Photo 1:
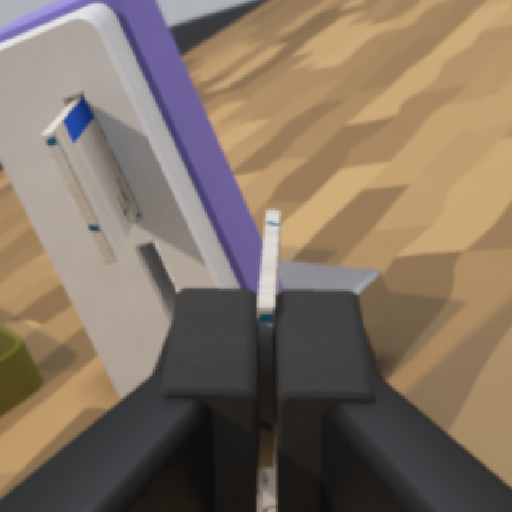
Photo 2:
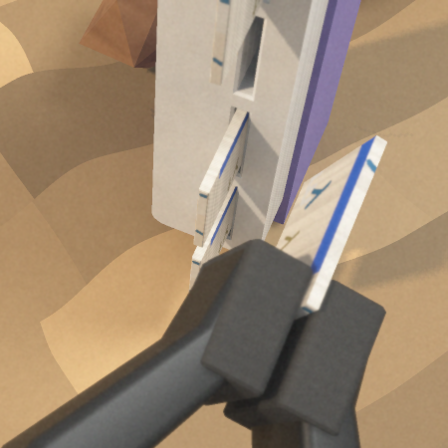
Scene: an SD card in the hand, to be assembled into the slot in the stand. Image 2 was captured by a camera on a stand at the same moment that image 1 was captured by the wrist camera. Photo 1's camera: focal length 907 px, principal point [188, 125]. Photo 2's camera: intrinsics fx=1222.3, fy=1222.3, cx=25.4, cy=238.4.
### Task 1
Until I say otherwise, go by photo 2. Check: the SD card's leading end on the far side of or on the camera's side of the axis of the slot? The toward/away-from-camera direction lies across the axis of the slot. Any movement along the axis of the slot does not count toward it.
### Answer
Camera's side
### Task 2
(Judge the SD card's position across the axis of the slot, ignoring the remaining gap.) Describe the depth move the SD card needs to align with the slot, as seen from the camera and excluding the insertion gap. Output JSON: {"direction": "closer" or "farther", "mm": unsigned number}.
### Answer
{"direction": "farther", "mm": 8.4}
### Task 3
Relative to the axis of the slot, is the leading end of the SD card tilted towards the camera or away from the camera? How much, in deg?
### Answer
0.0°
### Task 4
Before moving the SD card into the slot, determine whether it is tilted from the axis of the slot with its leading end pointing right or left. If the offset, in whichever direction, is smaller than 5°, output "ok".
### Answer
ok
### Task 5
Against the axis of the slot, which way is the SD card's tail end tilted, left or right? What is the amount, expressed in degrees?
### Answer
0.0°
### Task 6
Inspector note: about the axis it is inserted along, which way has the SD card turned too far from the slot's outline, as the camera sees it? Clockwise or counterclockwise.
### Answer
clockwise
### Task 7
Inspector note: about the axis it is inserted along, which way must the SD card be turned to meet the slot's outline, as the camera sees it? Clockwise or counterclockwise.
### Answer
counterclockwise
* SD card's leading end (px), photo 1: [272, 278]
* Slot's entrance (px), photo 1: [172, 303]
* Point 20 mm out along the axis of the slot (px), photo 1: [156, 360]
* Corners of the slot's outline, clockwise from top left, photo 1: [137, 248], [152, 243], [206, 355], [191, 360]
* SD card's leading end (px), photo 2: [343, 162]
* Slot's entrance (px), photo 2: [248, 58]
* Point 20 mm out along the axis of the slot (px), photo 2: [207, 145]
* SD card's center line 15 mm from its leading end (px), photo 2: [312, 235]
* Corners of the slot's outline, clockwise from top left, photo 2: [246, 14], [263, 20], [251, 98], [235, 93]
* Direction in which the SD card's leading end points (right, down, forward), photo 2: [0.43, -0.82, 0.37]
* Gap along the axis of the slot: 17.4 mm
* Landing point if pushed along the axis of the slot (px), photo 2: [377, 82]
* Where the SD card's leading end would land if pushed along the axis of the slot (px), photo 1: [275, 235]
